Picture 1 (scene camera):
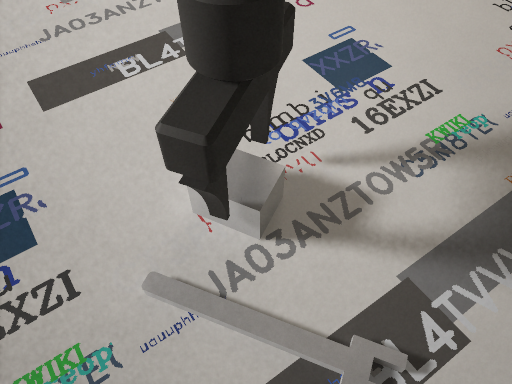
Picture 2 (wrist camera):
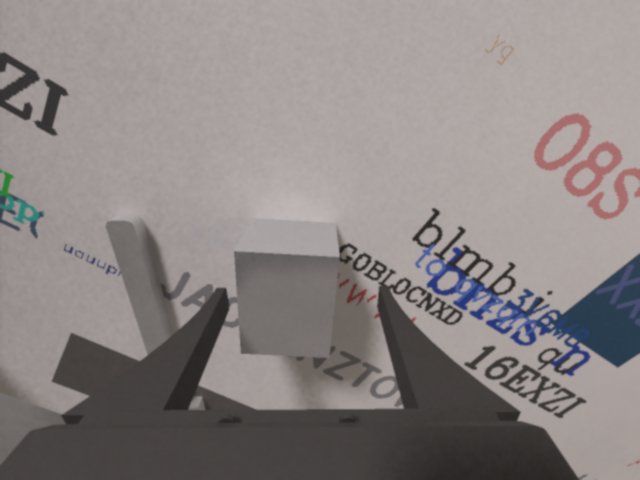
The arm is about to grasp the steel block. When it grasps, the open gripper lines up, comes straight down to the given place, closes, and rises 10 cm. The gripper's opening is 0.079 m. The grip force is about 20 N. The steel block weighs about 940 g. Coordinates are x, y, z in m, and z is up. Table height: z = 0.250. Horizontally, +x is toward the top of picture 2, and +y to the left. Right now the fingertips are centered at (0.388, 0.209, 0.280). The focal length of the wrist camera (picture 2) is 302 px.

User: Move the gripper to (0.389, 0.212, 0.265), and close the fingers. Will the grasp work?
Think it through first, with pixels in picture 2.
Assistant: Open fingertips: (229, 280) and (367, 279)
Their height above the table: 0.015 m
Way in: clear.
The fingers overlap it by 0.026 m from their tips.
Width at the pads: 0.048 m
Once gripped, the pads press on it head-on.
Weight: about 940 g
Center of mass: (289, 286), 0.001 m horizontally from the middle of where it's gripped
The pads can hold that.
Answer: Yes

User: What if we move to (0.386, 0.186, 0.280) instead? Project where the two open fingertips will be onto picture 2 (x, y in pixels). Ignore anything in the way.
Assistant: (271, 300) and (420, 299)

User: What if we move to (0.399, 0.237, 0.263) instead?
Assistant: (184, 263) and (324, 262)

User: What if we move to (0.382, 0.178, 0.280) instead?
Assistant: (286, 307) and (434, 305)
